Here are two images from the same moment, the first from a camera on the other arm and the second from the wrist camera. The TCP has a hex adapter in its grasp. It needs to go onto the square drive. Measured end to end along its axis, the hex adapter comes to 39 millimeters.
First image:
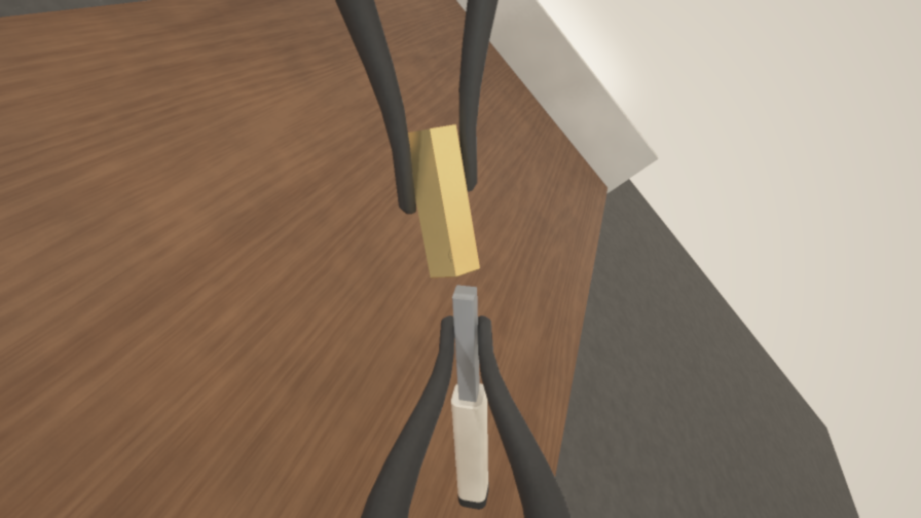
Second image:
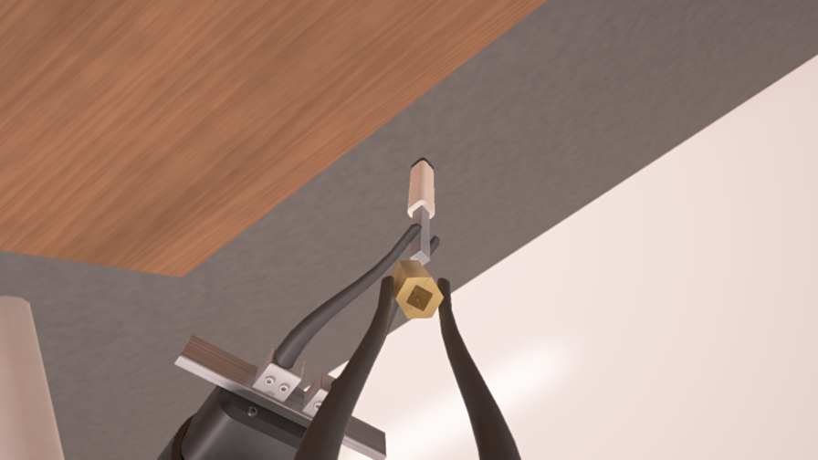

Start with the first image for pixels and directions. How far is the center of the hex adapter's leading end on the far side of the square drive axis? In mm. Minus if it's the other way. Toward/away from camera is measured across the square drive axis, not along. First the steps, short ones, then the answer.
The first image: leading end at [454, 270], square drive at [464, 292]
The second image: leading end at [408, 276], square drive at [419, 259]
Let g be the gap along the axis, d the offset away from the first image's camera, and s the offset to the right in the first image
s ≈ -2.7 mm
In the first image it looks 6.4 mm out along the axis: 0.77 g + 0.64 d + 0.01 s = 6.4
In the second image it looks 7.2 mm out along the axis: 0.52 g - 0.71 d + 0.49 s = 7.2
Solving: g = 11.4 mm, d = -3.7 mm
Answer: -3.7
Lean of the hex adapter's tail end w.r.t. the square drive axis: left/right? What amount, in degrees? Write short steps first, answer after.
Leading end at [454, 270]
30 mm back along its center line: [435, 162]
If it were straight, that would be at [448, 173]
The difference has a component of 14.1 px left
At about 3.92 px/mm, that's 14.1 / 3.92 = 3.6 mm
Its tail end leans asin(3.6 / 30) = 7° that way, so its leading end points right
Answer: Left, 7°
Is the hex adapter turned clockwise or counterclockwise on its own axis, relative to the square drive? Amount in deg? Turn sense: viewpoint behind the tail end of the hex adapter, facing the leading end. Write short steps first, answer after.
Across its leading end, its midline runs from [430, 274] to [478, 265]
Matched to the square drive, that would run from [431, 272] to [477, 268]
So it's rolled about 19° counterclockwise
Answer: Counterclockwise, 19°
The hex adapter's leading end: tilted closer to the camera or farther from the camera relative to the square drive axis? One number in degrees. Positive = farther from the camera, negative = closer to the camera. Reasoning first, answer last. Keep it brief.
If it were straight, the hex adapter would be seen about 53° from end-on
It's seen about 76° from end-on
Its tail end leans 76 - 53 = 23° farther from the camera, so its leading end points closer to the camera
Answer: -23
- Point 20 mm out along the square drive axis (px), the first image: [462, 236]
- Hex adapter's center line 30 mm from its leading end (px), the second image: [416, 292]
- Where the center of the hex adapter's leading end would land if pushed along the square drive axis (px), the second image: [409, 262]
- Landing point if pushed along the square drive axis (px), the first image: [456, 301]
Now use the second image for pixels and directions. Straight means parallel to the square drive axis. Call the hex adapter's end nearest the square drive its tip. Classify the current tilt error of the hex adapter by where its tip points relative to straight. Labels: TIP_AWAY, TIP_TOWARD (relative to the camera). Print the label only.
TIP_AWAY
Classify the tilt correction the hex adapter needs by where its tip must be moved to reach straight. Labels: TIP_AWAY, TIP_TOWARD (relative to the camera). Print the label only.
TIP_TOWARD
